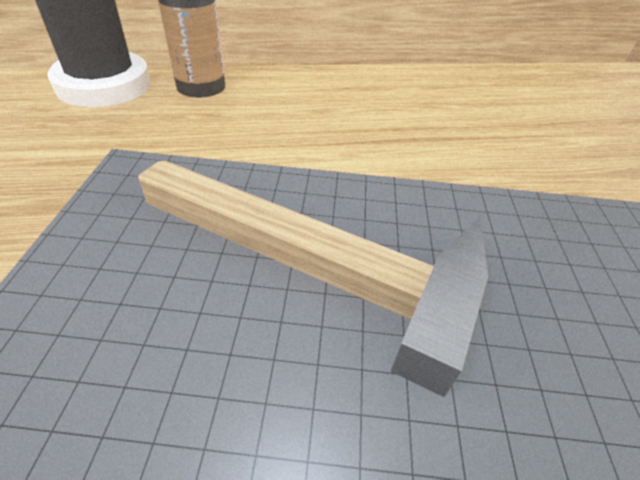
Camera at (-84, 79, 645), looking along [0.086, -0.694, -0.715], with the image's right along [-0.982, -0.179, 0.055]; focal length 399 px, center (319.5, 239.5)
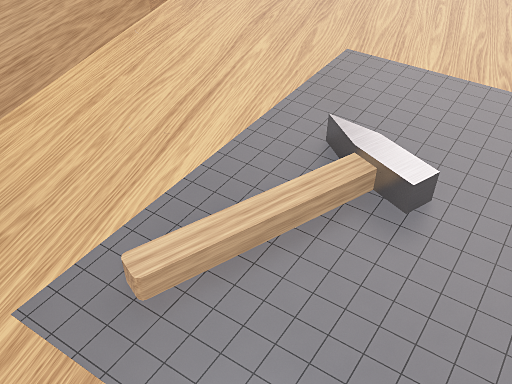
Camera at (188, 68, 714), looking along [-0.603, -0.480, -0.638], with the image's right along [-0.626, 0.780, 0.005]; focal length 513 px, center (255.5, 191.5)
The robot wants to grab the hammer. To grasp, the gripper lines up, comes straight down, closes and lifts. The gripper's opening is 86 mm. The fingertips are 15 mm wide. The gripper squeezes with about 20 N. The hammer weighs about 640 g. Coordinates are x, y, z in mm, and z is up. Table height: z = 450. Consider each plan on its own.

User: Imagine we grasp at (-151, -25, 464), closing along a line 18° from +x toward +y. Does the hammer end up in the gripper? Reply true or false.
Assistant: false

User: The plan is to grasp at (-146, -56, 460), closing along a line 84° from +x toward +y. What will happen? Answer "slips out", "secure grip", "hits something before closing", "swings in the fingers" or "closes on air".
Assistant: hits something before closing
